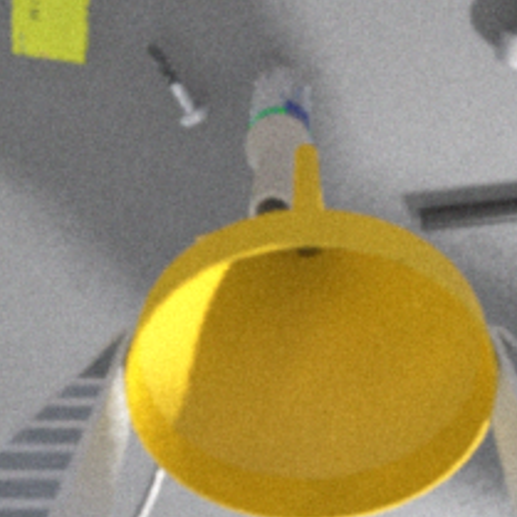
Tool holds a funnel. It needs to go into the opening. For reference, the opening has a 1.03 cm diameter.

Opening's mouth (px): (272, 213)
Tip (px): (306, 153)
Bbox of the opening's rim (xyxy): [254, 196, 291, 228]
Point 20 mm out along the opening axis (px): (270, 249)
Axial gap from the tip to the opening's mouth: 0.3 mm
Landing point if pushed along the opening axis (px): (306, 153)
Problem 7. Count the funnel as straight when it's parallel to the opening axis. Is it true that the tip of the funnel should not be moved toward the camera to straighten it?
Yes
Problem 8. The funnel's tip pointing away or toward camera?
toward
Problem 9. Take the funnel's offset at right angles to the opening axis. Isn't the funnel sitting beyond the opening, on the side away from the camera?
No
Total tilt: 2.0 degrees
